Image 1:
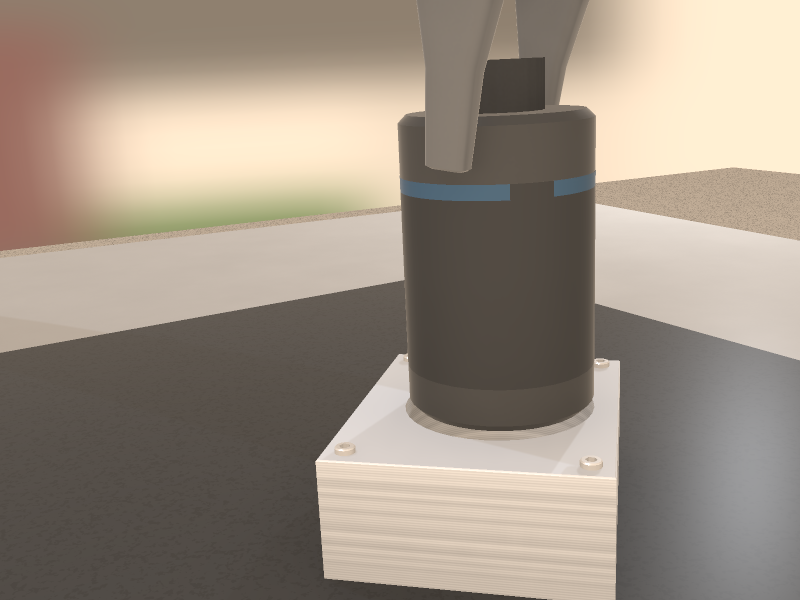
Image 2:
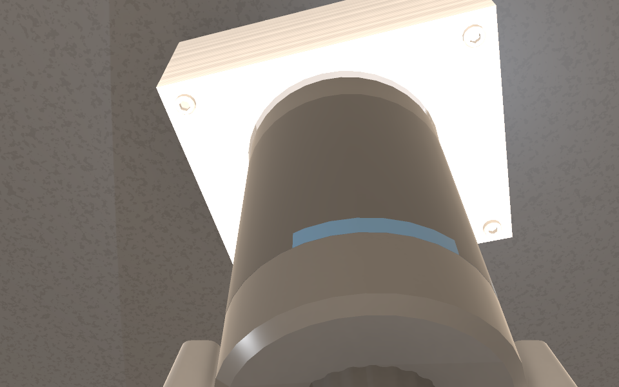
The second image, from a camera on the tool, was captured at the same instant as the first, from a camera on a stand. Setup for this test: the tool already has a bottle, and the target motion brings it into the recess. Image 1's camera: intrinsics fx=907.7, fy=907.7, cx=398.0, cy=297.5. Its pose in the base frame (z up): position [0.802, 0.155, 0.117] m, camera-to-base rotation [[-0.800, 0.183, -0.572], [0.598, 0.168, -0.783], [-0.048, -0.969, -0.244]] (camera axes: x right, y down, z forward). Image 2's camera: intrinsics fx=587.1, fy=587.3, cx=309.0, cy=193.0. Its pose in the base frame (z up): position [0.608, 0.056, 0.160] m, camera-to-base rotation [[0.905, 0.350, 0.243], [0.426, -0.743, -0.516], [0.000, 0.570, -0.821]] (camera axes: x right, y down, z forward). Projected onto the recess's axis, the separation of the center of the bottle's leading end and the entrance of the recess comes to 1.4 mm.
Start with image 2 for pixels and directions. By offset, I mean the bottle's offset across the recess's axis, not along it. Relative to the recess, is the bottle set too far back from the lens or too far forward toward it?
Too far forward toward the lens, 0.6 mm.
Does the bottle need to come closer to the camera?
No.
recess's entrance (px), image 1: (498, 403)
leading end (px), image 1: (500, 398)
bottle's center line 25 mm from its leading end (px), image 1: (499, 306)
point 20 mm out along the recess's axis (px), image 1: (497, 330)
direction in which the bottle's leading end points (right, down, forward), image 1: [0.05, 0.97, 0.25]
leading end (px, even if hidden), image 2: (344, 161)
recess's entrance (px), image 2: (343, 160)
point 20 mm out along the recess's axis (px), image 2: (347, 205)
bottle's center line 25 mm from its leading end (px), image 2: (350, 220)
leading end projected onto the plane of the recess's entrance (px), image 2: (343, 158)
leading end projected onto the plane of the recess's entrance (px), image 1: (500, 403)
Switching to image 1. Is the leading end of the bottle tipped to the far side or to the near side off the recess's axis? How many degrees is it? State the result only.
0°
